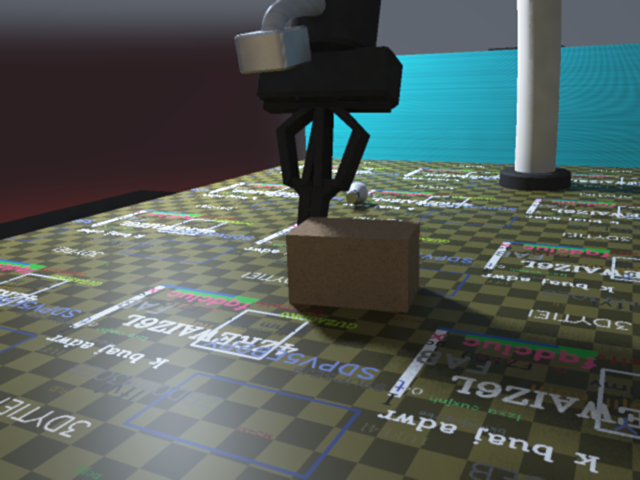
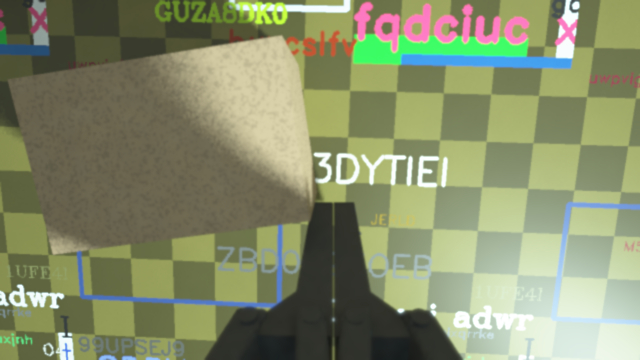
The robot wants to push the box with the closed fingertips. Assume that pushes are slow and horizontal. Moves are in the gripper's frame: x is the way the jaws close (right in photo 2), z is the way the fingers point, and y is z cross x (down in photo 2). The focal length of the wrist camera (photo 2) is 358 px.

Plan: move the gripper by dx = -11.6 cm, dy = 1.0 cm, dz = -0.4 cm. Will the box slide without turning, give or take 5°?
Yes

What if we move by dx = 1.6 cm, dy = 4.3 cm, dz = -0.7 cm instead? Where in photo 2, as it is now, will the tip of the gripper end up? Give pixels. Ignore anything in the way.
[372, 312]

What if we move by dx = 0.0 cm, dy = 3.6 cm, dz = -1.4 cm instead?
[333, 312]
